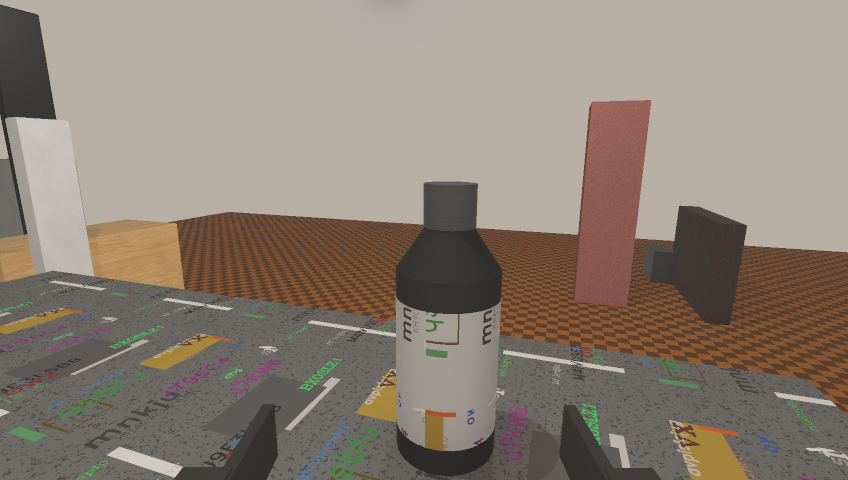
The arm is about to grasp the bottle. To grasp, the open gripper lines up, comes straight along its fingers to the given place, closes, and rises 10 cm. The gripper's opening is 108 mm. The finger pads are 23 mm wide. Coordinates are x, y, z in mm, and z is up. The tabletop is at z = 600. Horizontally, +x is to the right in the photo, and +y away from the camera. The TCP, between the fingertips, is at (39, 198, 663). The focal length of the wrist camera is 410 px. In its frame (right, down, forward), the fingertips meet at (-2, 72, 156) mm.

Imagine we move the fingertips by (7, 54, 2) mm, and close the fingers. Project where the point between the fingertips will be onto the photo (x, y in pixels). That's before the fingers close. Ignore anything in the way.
(434, 356)

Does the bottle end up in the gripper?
No
